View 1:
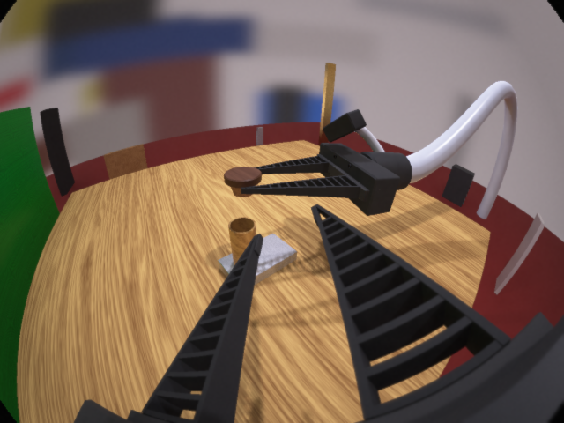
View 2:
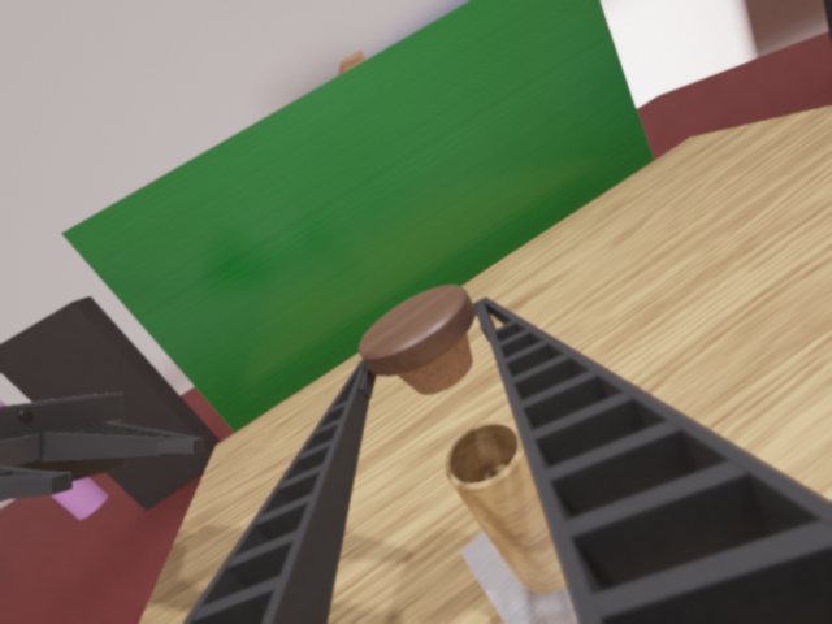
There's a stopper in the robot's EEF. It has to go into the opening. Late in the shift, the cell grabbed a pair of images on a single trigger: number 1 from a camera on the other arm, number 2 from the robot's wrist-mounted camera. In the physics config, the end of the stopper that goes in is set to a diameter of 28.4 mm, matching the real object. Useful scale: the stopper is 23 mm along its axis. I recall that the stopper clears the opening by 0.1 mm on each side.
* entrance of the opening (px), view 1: (242,224)
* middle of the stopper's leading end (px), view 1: (243,192)
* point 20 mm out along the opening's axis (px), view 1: (241,210)
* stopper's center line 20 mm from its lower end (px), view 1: (242,175)
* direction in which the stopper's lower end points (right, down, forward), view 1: [-0.04, 0.84, 0.54]
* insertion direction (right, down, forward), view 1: [-0.04, 0.84, 0.54]
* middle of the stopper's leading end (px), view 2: (443,372)
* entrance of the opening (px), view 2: (482,451)
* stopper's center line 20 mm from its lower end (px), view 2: (414,325)
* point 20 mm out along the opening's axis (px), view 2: (458,413)
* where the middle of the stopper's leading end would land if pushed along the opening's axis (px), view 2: (494,455)
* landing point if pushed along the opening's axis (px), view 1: (245,222)
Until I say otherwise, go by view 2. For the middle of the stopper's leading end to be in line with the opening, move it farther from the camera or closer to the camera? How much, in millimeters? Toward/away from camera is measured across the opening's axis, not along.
farther, 5 mm
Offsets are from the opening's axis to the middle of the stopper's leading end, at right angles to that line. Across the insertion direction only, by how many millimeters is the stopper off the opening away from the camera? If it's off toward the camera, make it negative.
-5 mm
